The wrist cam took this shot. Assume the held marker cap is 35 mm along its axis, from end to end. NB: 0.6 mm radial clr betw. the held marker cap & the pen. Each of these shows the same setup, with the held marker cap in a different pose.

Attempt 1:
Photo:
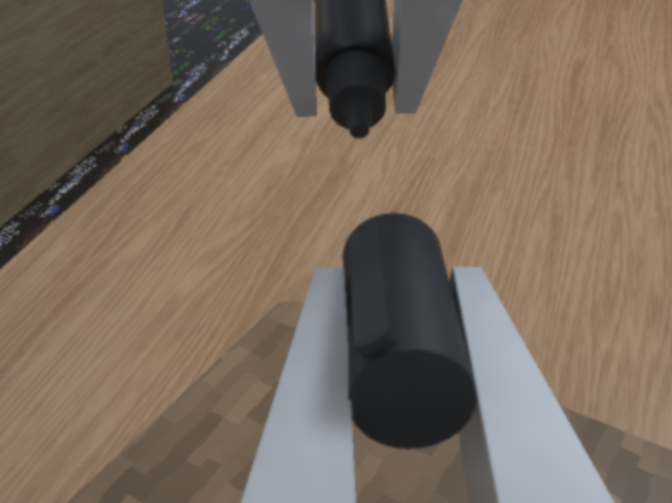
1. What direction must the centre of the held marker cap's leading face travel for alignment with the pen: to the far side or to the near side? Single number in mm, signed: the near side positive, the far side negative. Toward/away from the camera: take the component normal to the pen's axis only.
2.2
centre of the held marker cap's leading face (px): [391, 255]

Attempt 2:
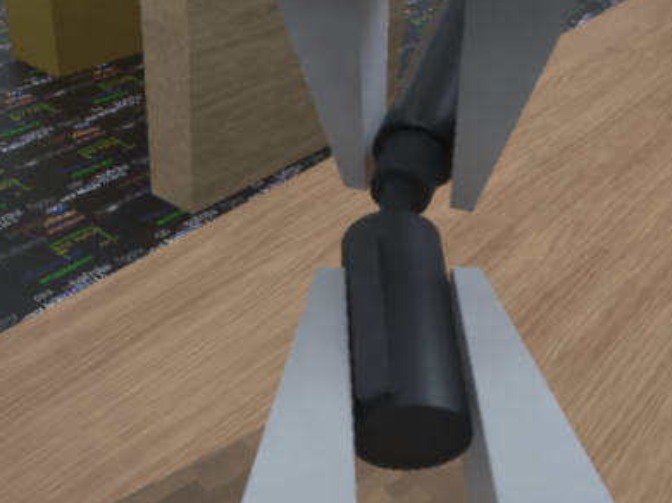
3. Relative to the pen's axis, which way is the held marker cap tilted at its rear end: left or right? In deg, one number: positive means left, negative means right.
-19
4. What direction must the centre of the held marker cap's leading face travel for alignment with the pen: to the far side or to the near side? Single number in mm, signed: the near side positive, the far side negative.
-1.7
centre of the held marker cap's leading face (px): [390, 244]

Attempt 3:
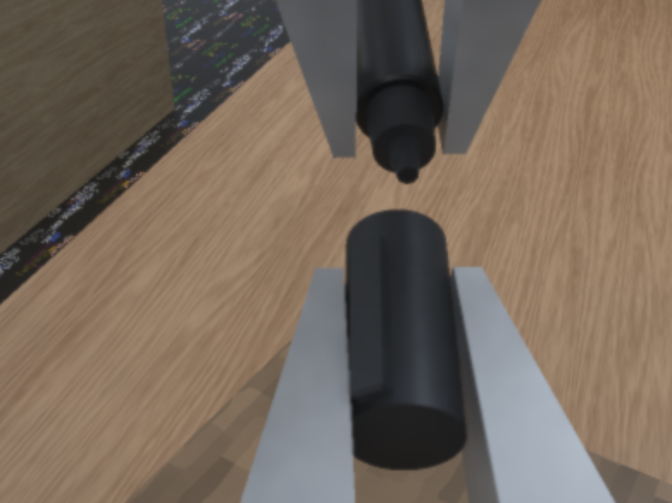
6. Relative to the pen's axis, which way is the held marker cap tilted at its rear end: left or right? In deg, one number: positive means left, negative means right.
3
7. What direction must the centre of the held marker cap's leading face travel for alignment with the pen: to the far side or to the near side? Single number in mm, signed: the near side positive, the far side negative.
4.6
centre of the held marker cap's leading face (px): [395, 244]

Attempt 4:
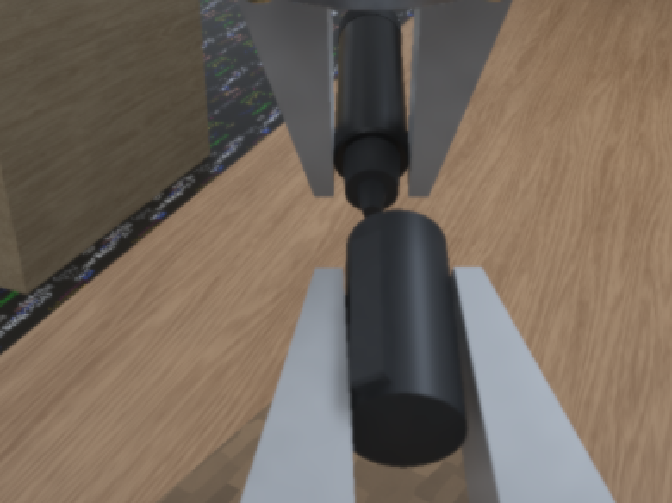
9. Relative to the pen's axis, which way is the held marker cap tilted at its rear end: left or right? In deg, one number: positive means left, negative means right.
0
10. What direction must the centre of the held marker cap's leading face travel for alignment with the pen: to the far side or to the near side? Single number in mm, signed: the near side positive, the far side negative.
-13.3
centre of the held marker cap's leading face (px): [396, 246]

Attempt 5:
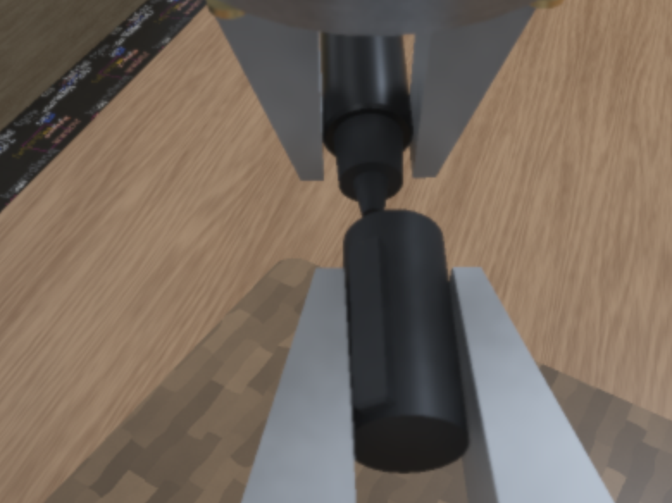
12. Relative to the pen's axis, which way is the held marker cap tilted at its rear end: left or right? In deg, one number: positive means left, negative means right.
1
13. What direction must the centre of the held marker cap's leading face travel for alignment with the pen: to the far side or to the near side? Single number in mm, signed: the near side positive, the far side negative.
0.5
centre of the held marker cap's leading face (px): [393, 242]
